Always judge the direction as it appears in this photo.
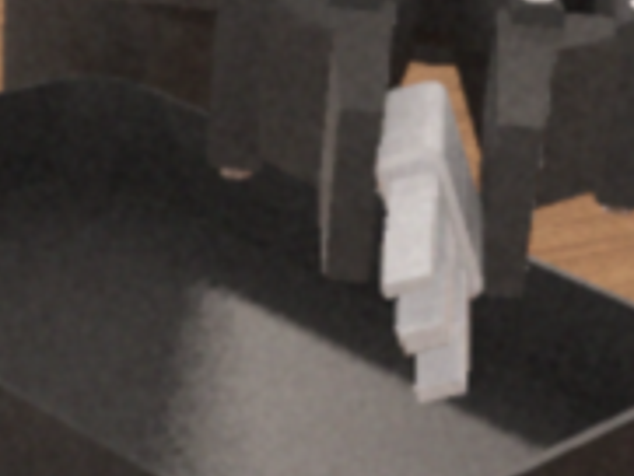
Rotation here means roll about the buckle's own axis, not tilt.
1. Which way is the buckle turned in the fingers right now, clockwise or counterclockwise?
Counterclockwise
